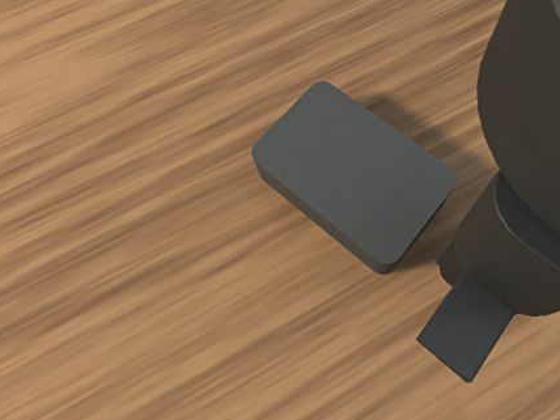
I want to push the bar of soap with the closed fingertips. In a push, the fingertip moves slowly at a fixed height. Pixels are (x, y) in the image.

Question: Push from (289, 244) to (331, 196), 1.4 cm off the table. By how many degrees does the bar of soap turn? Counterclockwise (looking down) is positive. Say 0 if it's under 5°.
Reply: 0
